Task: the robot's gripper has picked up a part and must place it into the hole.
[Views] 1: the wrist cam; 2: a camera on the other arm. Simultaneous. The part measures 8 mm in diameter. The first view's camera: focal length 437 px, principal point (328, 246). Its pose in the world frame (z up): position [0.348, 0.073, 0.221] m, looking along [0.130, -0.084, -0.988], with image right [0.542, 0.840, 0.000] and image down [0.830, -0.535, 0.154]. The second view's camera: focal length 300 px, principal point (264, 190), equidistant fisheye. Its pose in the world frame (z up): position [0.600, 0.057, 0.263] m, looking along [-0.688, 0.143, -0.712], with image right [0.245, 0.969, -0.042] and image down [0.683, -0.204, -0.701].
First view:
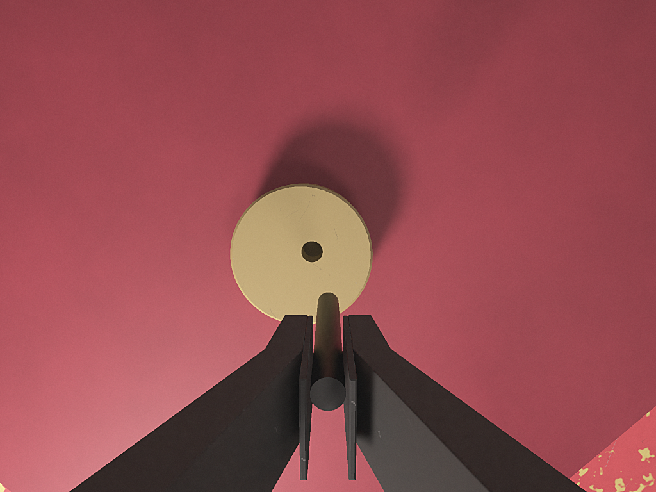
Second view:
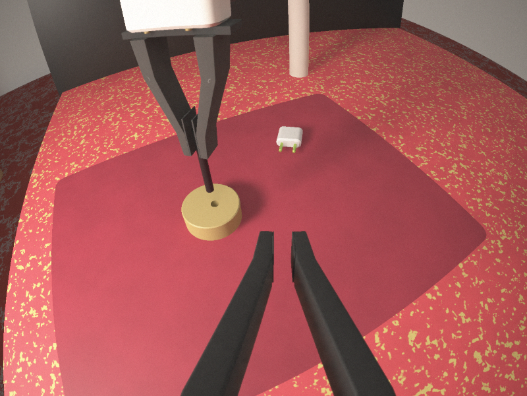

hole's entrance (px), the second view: (215, 203)
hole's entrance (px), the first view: (312, 251)
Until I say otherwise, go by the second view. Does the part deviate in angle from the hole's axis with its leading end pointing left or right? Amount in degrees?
0 degrees
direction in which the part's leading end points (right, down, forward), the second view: [0.04, 0.70, 0.71]
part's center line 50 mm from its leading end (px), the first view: (328, 355)
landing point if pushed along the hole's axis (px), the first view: (328, 280)
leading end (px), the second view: (210, 189)
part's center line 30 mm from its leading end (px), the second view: (204, 166)
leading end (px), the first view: (328, 302)
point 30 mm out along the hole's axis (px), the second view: (210, 184)
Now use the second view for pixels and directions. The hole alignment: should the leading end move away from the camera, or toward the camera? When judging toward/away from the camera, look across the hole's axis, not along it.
away
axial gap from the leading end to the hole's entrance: 37 mm
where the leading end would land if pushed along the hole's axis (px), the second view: (216, 214)
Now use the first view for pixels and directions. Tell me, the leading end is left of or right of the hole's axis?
right
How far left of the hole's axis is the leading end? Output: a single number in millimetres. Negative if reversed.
-7
